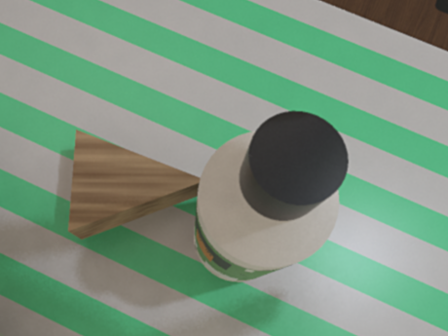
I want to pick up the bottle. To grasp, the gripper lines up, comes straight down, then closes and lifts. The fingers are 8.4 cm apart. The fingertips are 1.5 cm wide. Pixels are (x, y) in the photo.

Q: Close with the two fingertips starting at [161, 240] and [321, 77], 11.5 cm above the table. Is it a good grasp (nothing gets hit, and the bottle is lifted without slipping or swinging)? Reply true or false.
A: false
